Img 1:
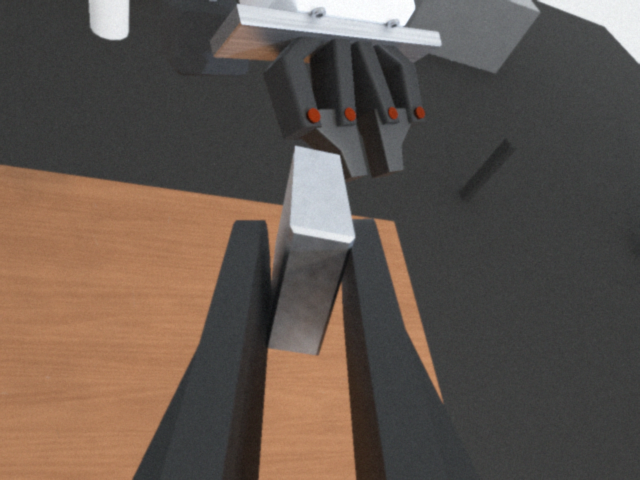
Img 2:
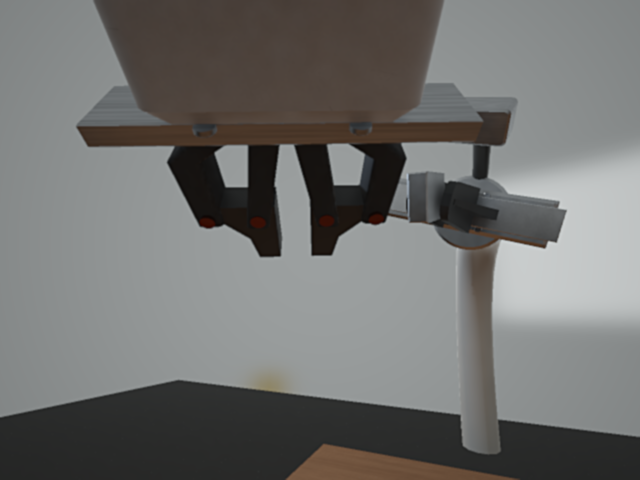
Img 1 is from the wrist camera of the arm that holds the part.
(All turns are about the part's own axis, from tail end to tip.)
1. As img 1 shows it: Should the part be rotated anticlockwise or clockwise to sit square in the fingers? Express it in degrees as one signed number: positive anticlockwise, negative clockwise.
13

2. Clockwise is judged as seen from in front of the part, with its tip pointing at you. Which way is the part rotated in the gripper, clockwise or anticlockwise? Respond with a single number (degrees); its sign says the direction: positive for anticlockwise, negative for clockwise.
13
